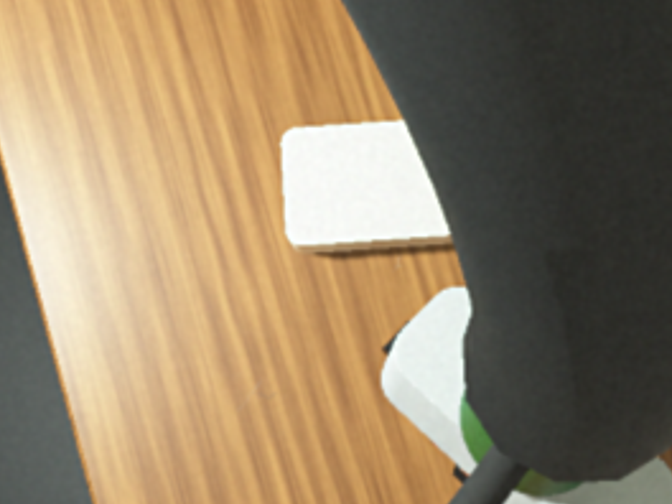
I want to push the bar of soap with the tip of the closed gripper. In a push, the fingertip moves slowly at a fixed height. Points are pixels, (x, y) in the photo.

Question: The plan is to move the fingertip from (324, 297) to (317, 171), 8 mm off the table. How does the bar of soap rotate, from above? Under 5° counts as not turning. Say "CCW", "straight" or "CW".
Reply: CW
